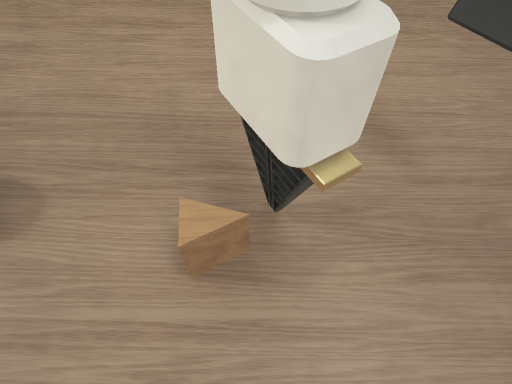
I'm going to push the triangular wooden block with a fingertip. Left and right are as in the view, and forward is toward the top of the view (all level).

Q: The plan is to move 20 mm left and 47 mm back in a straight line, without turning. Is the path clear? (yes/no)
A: no
